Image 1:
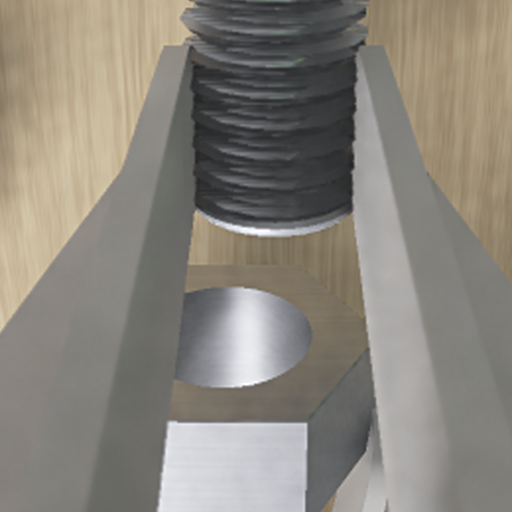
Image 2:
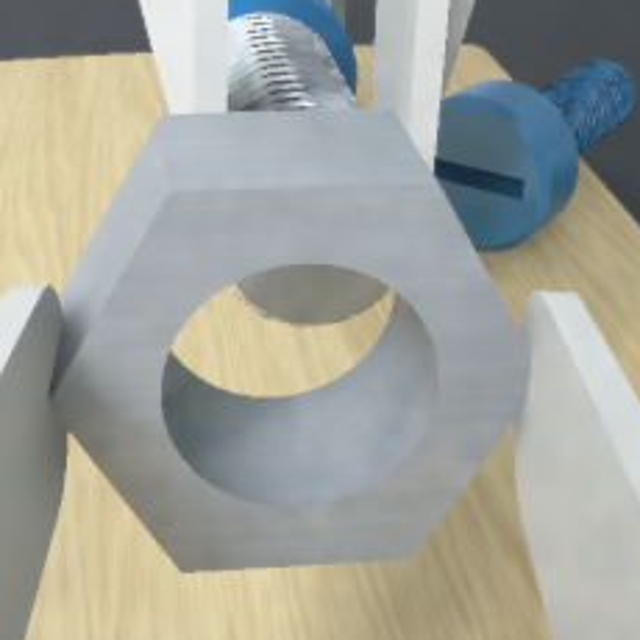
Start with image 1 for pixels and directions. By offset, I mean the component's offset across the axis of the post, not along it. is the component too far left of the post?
yes
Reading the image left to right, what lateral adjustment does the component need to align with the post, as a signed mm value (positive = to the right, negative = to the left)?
+7.2 mm
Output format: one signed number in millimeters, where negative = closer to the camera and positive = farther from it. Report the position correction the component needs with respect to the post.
3.2
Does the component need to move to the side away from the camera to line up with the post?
Yes
